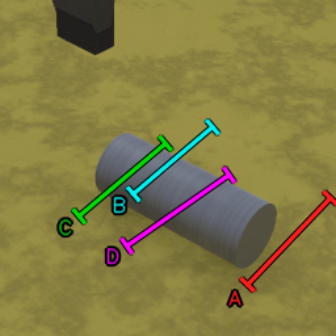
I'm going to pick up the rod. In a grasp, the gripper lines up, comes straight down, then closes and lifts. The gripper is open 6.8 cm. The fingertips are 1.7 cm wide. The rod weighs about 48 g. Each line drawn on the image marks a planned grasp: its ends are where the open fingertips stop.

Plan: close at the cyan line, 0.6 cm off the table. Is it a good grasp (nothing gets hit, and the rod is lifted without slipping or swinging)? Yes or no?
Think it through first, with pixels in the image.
Open fingertips: (133, 194) and (212, 127)
Way in: a finger hits the rod at (149, 160).
Answer: No
